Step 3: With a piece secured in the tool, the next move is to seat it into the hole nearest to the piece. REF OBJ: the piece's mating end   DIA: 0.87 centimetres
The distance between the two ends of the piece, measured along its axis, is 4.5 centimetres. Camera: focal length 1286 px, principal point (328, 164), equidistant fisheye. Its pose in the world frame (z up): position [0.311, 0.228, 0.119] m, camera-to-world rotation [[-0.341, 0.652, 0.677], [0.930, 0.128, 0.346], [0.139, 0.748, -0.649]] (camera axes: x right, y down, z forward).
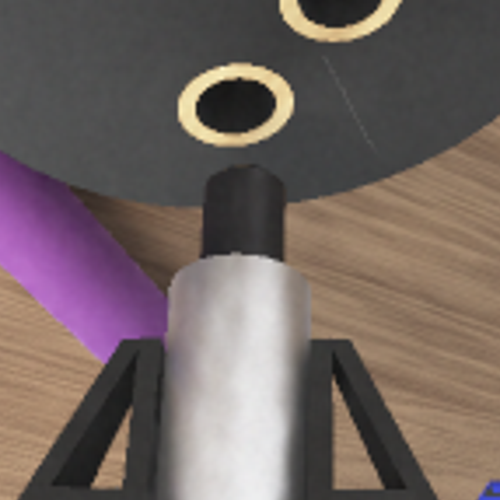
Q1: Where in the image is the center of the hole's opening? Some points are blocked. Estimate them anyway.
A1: (235, 106)
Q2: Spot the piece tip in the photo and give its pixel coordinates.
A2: (245, 181)
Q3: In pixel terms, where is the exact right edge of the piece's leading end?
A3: (274, 181)
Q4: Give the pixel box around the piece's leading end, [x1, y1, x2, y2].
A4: [217, 164, 274, 198]
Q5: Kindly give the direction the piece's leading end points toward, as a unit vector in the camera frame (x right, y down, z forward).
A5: [0.00, -0.79, 0.61]
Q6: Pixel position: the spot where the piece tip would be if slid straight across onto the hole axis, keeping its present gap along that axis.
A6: (245, 182)
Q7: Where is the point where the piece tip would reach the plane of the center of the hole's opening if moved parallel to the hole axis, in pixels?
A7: (236, 105)
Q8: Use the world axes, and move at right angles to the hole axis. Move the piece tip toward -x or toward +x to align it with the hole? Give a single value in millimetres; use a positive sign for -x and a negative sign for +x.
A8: -0.1
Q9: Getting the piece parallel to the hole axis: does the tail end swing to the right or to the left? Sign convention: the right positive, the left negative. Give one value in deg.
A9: 8.1
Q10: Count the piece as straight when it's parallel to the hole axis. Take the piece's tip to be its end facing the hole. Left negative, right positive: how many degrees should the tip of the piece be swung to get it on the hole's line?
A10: -8.1°
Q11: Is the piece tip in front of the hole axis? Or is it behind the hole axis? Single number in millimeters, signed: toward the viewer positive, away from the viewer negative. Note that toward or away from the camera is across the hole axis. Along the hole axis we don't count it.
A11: 0.1
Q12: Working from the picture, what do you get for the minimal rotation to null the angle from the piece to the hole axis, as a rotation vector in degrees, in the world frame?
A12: [-6, -6, 0]
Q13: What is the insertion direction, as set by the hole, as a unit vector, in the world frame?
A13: [0.00, 0.00, -1.00]
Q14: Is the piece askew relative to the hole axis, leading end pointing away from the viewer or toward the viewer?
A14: Toward
